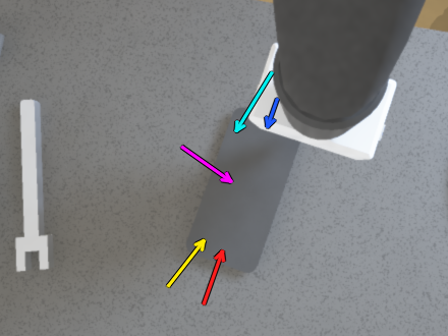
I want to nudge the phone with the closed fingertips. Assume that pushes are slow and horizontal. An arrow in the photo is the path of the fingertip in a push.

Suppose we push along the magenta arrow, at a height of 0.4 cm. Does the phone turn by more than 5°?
No.
